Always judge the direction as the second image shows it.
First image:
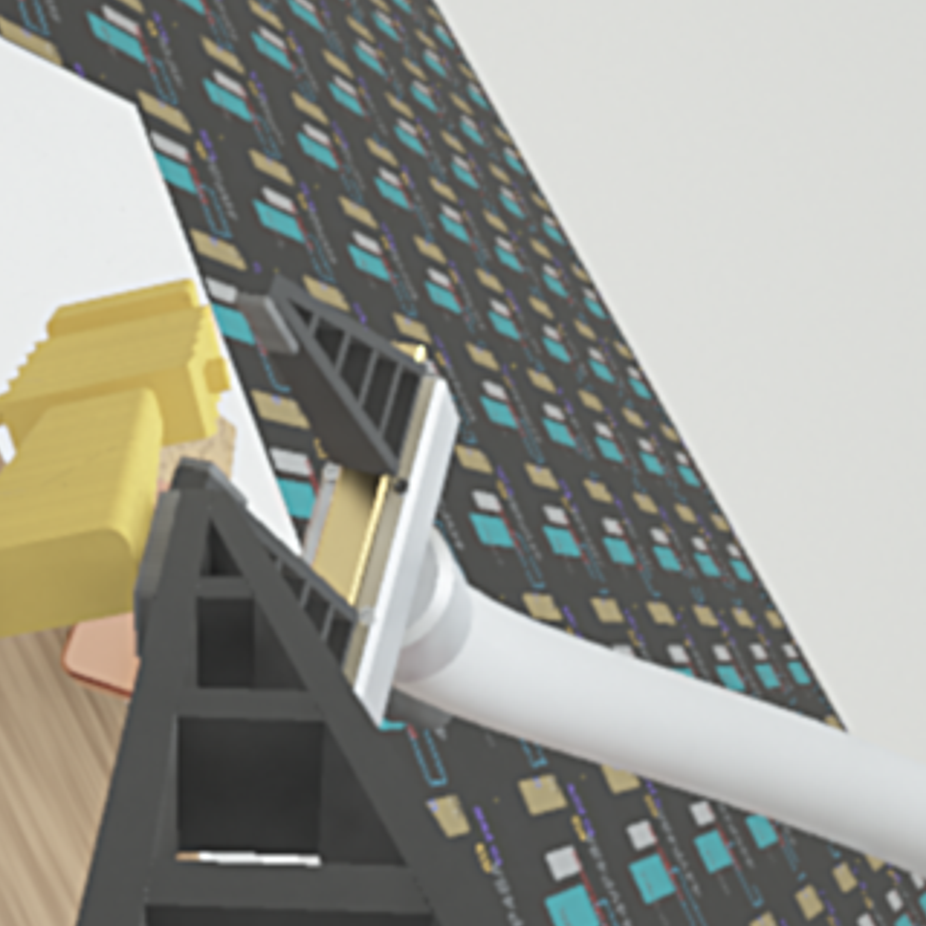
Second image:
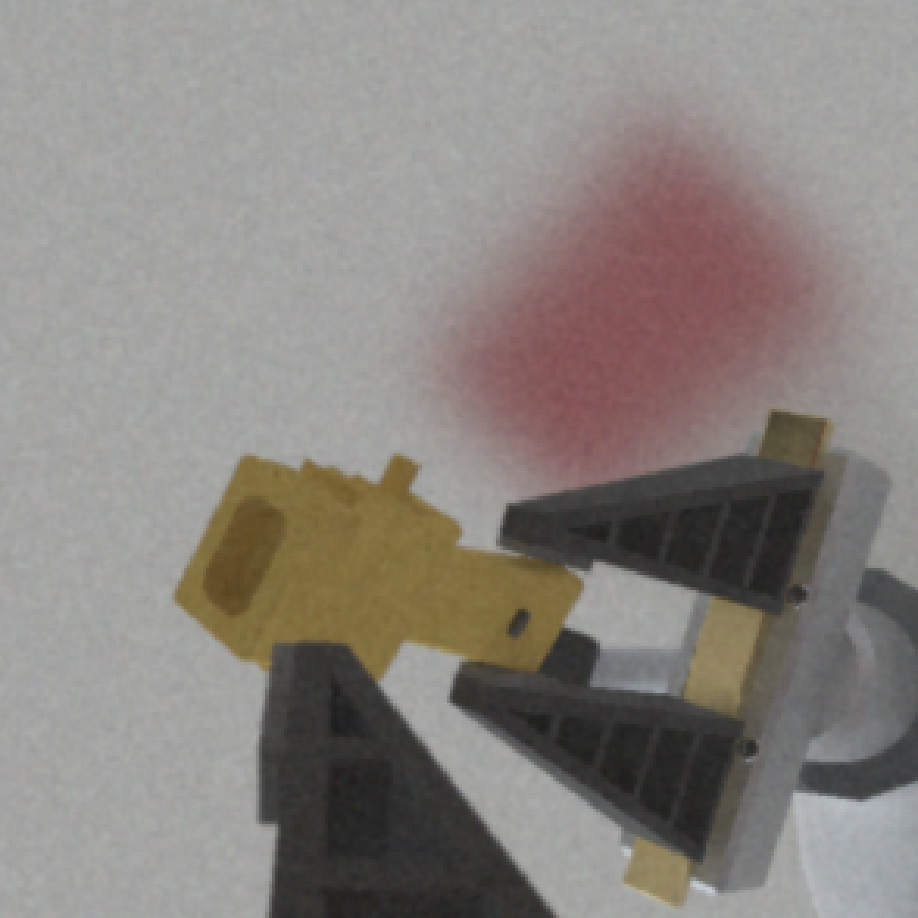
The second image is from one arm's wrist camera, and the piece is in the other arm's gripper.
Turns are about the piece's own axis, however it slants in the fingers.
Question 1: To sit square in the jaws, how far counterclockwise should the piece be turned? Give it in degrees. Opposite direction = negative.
14
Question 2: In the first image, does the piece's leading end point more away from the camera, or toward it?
away
